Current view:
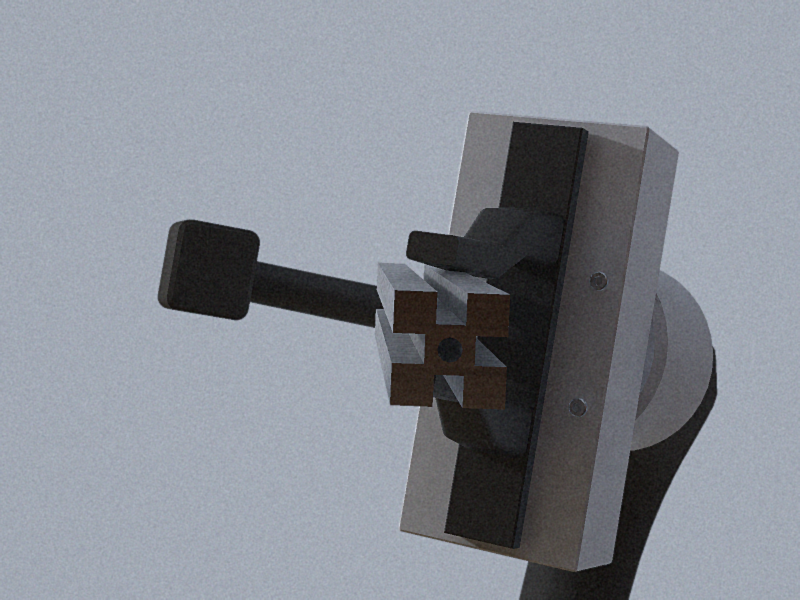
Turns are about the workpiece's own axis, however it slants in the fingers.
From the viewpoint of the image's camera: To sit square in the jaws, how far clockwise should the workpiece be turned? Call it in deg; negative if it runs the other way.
7
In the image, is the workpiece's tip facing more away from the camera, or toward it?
toward
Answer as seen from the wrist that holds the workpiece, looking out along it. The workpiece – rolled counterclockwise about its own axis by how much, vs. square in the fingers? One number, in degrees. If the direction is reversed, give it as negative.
-7
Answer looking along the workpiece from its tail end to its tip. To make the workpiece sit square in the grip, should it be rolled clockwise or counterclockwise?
counterclockwise
